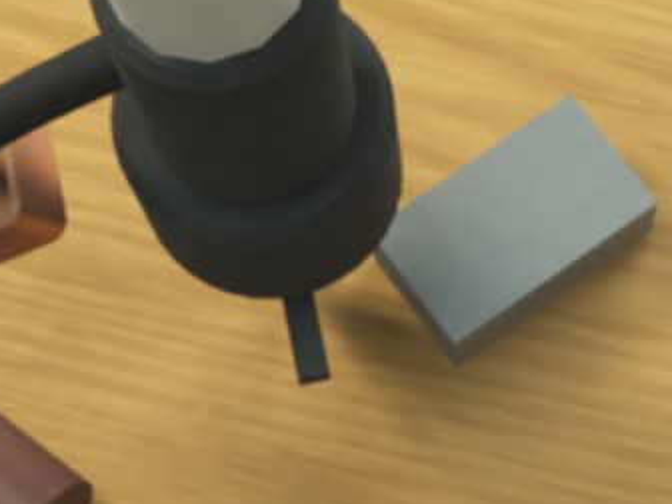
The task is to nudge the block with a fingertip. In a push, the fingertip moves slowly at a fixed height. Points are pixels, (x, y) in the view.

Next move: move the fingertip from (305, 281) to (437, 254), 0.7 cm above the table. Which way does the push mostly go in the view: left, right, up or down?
right

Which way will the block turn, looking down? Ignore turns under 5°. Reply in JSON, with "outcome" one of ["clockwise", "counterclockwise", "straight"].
{"outcome": "straight"}
